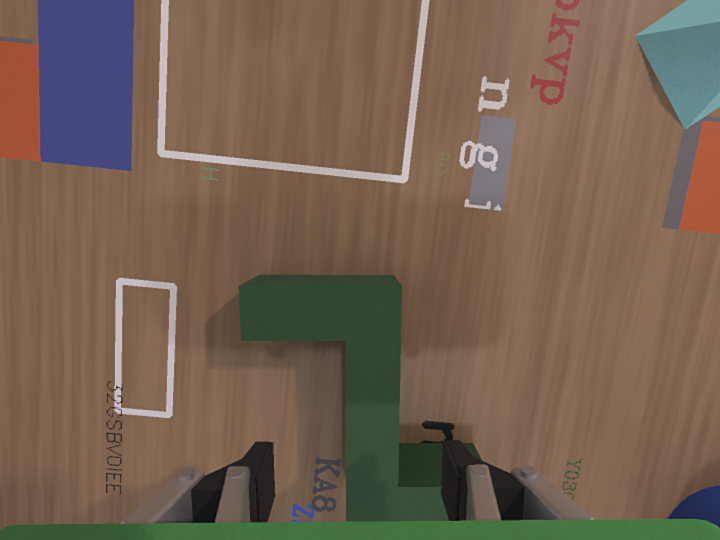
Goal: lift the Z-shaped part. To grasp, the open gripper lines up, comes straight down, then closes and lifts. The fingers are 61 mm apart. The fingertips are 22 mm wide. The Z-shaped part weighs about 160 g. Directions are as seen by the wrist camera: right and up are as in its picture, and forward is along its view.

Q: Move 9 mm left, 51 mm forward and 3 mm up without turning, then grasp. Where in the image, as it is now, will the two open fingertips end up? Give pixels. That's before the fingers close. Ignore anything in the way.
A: (280, 406) and (400, 405)

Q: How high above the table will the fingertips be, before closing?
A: 17 mm

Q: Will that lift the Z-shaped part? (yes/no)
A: yes

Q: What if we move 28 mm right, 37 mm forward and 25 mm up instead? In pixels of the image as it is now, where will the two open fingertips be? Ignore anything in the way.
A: (354, 371) and (484, 370)

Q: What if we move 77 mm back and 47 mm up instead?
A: (148, 443) and (560, 440)
